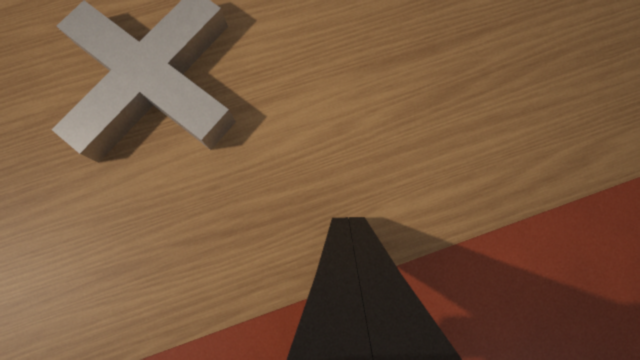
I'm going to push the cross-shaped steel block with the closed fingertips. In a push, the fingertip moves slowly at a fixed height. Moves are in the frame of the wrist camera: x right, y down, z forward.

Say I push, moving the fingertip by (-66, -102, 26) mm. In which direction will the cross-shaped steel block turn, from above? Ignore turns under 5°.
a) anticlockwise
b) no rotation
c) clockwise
a

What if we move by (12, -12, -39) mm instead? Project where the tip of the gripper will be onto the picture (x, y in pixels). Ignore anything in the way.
(394, 200)
